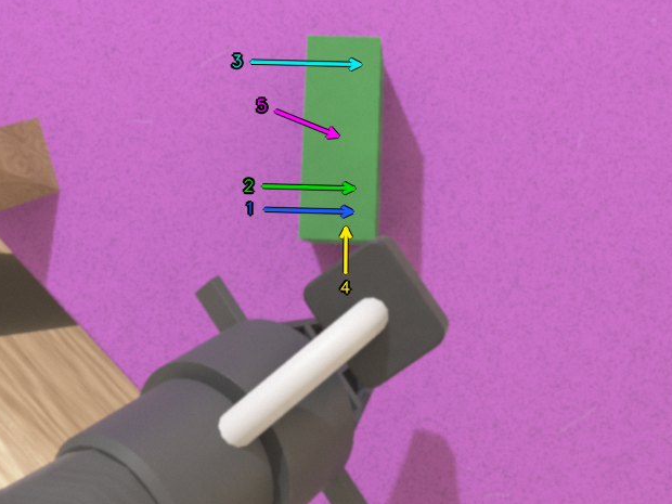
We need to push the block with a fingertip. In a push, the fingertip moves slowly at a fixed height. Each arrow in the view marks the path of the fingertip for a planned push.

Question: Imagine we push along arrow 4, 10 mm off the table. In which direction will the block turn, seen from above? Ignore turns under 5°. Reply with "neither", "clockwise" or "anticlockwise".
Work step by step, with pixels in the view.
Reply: The push goes from (345, 272) to (345, 228).
In the view, it goes mostly up.
The center of mass is at (344, 144). Projected to the push's height, it's at (346, 149).
The push's line passes through the center of mass.
Pushing up, through the center of mass, slides it with almost no turn.
Answer: neither
